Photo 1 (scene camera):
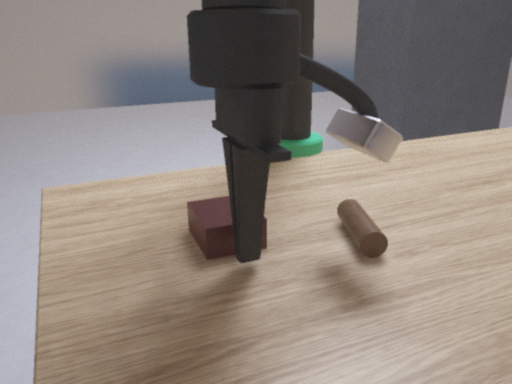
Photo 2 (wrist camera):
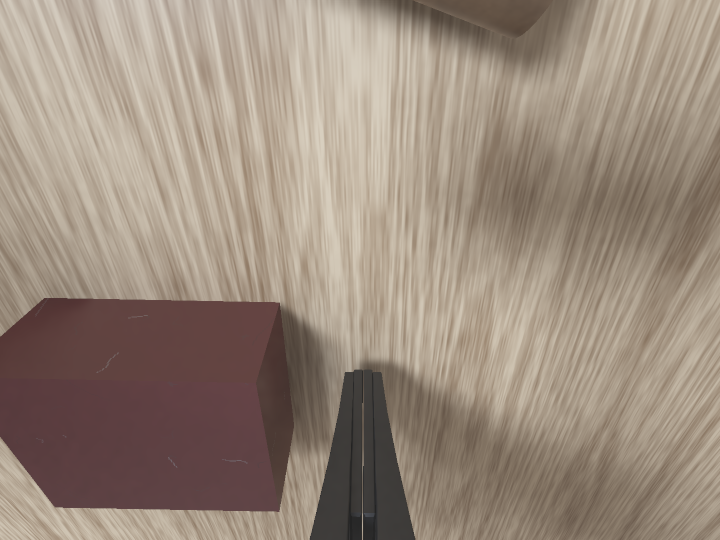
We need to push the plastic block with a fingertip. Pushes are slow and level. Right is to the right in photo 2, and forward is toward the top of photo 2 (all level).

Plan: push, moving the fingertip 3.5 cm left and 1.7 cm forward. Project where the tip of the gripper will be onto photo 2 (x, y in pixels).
(229, 342)

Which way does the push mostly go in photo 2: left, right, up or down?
left

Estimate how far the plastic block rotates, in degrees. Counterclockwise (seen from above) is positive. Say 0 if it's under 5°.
16

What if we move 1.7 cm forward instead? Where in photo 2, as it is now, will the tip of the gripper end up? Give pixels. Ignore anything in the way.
(363, 345)

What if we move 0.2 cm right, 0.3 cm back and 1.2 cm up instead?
(371, 434)
